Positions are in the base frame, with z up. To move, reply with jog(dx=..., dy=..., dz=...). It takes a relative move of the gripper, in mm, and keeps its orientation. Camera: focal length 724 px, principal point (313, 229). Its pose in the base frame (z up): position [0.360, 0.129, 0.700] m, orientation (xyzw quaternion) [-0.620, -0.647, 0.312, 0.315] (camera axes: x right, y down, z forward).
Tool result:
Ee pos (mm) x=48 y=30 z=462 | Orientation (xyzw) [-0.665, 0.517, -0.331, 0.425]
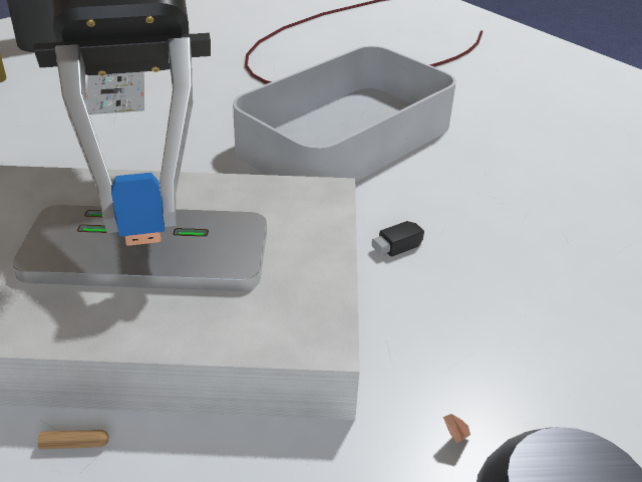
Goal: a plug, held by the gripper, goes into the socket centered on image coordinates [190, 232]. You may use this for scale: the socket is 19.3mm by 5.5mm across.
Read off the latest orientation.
[-0.665, 0.517, -0.331, 0.425]
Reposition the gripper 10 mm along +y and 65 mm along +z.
jog(dx=0, dy=10, dz=65)
